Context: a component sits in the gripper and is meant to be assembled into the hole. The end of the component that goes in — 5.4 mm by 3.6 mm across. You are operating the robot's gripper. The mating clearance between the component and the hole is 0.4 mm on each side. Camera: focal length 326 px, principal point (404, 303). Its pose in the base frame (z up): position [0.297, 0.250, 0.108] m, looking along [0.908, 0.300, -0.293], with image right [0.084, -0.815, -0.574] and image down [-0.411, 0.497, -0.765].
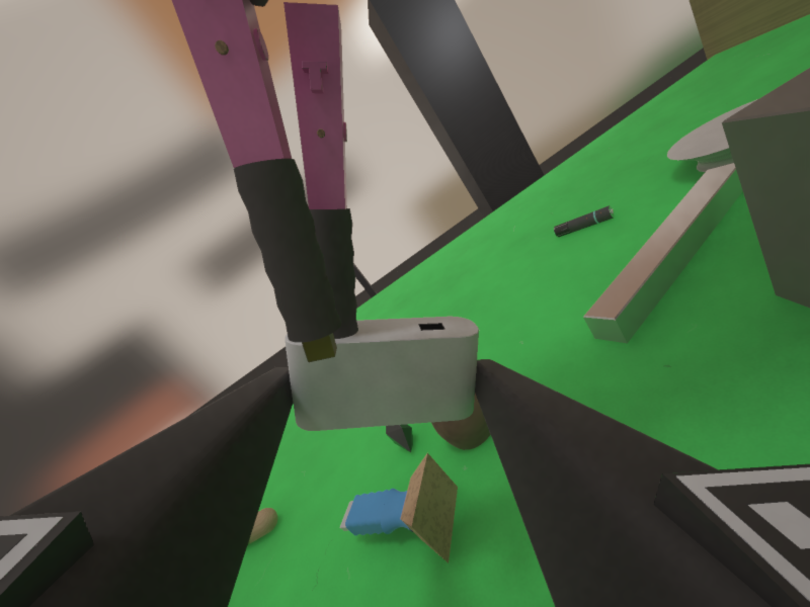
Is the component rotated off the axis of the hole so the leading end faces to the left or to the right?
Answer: right

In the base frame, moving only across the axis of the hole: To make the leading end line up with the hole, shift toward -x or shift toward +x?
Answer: +x

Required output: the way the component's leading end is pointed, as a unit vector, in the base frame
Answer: [-0.06, 0.41, -0.91]

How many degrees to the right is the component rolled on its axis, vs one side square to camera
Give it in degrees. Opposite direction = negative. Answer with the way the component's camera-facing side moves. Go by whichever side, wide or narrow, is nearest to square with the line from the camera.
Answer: -15

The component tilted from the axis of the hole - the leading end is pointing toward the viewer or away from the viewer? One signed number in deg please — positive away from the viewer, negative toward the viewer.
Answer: +1

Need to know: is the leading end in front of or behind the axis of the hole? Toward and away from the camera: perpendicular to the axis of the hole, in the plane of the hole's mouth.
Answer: in front

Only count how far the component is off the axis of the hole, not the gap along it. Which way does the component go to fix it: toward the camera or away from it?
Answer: Away from the camera, 19.3 mm.

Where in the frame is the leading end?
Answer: (323, 355)

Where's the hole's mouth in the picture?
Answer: (431, 326)

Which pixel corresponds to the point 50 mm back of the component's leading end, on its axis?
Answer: (232, 59)

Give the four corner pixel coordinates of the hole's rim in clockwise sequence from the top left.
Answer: (418, 324), (441, 323), (445, 329), (421, 330)

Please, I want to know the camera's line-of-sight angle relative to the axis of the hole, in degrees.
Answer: 68 deg

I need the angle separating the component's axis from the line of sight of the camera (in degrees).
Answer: 65 deg

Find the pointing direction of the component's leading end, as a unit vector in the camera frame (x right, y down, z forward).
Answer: [0.18, 0.93, 0.33]

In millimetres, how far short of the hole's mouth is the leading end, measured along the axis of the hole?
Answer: 2.5 mm

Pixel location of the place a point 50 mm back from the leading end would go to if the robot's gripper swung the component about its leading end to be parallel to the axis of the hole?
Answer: (295, 56)

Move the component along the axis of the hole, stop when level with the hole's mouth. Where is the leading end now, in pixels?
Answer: (324, 366)

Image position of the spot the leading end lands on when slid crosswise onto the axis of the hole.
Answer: (431, 317)
